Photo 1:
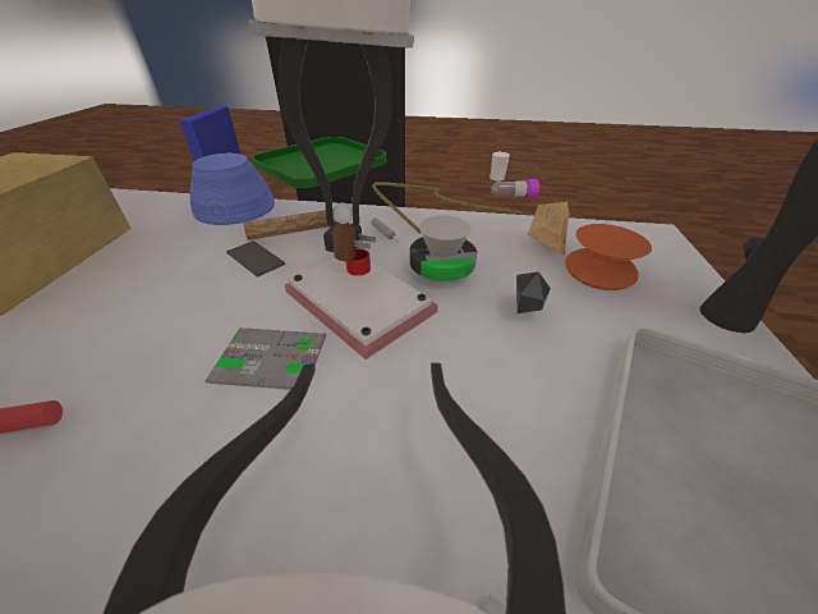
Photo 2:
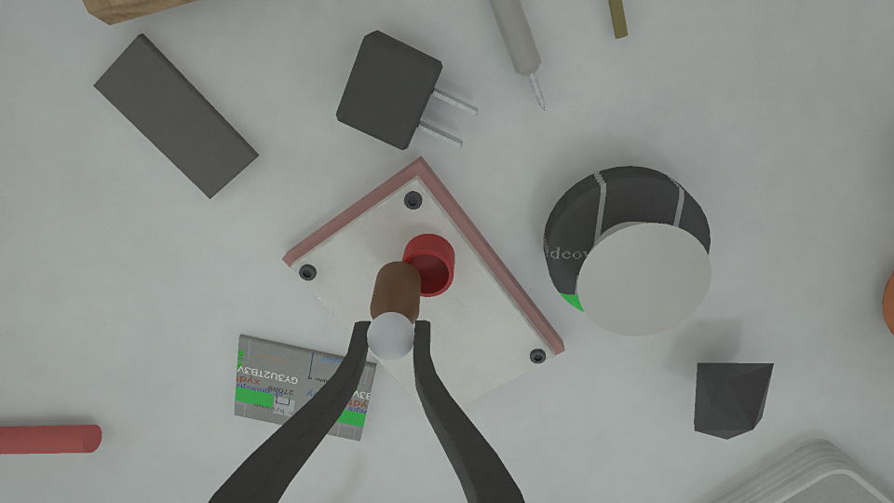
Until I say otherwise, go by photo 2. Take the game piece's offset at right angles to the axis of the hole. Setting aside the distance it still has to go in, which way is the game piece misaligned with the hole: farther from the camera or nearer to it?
Farther
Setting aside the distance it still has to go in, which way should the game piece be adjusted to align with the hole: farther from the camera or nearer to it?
Nearer
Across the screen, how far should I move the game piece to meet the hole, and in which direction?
9.4 mm to the right
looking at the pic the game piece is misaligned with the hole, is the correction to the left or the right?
to the right
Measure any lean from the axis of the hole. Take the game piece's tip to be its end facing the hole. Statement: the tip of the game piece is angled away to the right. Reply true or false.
false
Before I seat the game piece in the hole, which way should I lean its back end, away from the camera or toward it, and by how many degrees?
Away from the camera, by 2 degrees.
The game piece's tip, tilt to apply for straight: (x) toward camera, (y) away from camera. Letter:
x
